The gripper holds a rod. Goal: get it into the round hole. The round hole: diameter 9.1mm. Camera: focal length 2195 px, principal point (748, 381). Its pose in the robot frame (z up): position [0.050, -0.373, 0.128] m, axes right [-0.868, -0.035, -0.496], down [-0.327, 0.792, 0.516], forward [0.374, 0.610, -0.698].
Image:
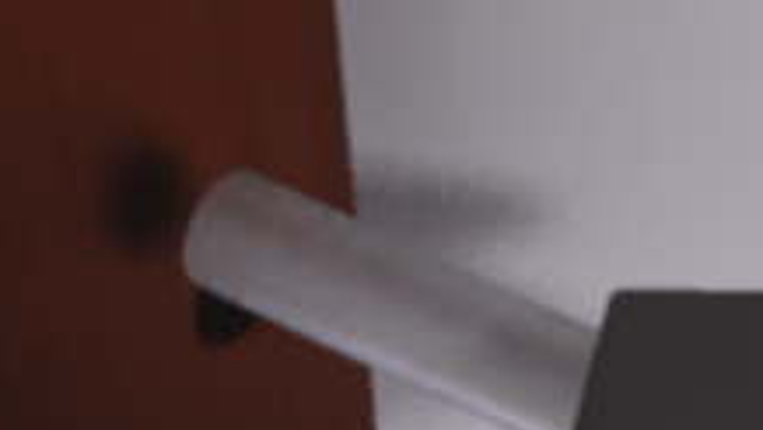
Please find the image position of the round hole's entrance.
(242, 290)
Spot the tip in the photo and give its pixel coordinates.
(224, 228)
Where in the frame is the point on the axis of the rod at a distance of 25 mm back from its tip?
(529, 369)
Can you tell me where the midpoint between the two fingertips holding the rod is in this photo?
(722, 406)
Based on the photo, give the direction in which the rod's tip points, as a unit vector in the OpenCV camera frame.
[-0.88, -0.39, 0.28]
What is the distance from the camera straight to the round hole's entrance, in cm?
16.7 cm
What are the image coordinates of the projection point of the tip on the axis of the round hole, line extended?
(279, 305)
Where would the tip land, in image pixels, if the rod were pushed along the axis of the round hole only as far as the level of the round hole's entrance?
(185, 213)
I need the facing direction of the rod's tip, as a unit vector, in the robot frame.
[0.99, -0.11, 0.04]
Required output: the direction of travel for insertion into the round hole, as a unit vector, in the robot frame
[1.00, 0.01, 0.00]
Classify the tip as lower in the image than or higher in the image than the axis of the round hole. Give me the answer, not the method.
Higher
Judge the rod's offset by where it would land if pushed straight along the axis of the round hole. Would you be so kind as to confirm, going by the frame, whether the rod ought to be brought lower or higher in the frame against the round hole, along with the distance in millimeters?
Lower, 3.7 mm
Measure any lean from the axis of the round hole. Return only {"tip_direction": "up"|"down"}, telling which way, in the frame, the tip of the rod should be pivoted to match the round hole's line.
{"tip_direction": "down"}
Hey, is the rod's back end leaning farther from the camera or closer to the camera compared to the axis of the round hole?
Farther
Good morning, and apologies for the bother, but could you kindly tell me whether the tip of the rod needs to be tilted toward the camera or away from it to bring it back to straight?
Away
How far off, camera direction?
9.6 mm too close to the camera.
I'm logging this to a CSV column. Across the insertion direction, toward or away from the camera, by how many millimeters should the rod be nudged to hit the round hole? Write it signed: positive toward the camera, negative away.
-9.6
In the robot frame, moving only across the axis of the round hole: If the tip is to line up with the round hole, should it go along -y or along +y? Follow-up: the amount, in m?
+y, 0.0092 m
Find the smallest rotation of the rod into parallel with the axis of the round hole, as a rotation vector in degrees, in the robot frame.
[0, 2, 7]
